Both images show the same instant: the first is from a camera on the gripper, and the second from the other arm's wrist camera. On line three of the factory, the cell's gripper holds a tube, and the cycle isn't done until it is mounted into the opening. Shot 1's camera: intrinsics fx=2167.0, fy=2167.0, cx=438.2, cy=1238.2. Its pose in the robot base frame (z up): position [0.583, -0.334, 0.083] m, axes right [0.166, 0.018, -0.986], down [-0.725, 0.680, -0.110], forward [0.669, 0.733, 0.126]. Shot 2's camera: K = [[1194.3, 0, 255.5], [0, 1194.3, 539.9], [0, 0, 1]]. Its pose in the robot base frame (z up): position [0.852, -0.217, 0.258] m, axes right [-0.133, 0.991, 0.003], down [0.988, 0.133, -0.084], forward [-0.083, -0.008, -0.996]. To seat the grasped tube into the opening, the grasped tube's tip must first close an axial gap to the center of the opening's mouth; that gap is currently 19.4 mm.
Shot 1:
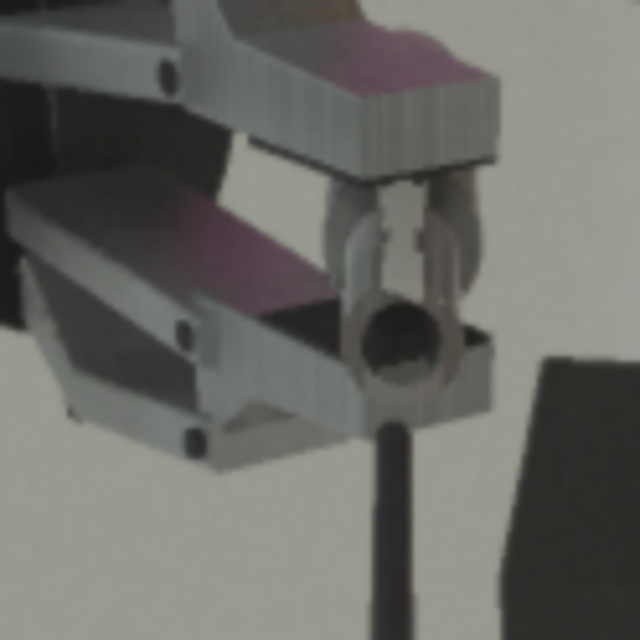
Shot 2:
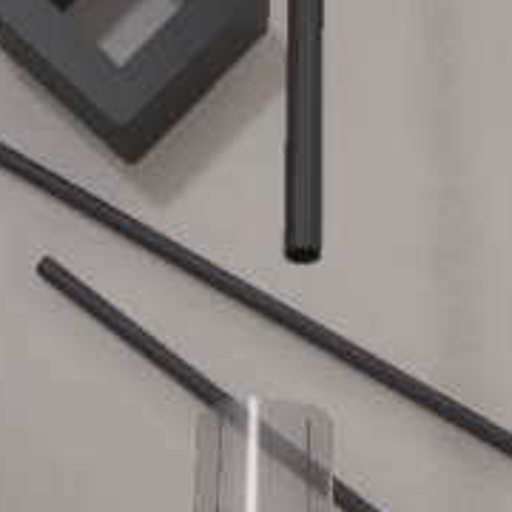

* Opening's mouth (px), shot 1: (402, 344)
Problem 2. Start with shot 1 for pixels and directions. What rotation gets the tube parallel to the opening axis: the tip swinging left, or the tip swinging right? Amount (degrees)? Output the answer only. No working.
0°
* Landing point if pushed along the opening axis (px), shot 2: (300, 420)
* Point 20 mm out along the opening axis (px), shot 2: (267, 254)
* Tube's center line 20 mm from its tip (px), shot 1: (393, 509)
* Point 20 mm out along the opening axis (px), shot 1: (402, 406)
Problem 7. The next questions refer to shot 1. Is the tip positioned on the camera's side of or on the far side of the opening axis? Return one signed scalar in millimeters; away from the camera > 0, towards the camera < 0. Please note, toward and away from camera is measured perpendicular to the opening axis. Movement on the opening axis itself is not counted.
+3.9
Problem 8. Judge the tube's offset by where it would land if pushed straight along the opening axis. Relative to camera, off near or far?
Far
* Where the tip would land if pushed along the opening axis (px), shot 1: (394, 377)
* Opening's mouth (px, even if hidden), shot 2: (264, 422)
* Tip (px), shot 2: (302, 255)
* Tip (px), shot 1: (393, 438)
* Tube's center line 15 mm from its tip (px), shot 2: (304, 136)
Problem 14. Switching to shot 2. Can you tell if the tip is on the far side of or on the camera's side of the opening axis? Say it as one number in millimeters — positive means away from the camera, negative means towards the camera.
-0.9
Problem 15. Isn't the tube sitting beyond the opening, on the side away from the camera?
No
